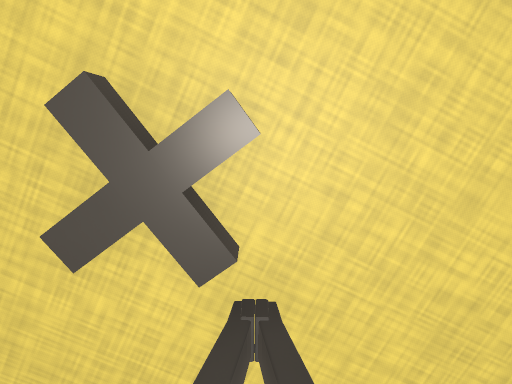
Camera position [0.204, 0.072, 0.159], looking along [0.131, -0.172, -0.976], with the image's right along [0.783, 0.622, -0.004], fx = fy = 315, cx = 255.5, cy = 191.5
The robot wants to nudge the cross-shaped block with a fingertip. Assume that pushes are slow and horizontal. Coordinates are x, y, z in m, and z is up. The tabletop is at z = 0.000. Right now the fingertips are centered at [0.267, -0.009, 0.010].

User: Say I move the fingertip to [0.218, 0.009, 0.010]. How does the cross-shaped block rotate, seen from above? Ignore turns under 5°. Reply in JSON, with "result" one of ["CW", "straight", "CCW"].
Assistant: {"result": "straight"}

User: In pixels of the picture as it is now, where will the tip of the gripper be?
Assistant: [200, 241]

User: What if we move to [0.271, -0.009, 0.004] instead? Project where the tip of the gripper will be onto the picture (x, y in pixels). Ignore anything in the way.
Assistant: [259, 316]

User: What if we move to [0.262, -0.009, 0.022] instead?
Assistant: [245, 328]

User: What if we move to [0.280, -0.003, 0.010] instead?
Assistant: [280, 324]

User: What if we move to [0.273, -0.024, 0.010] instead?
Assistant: [245, 344]
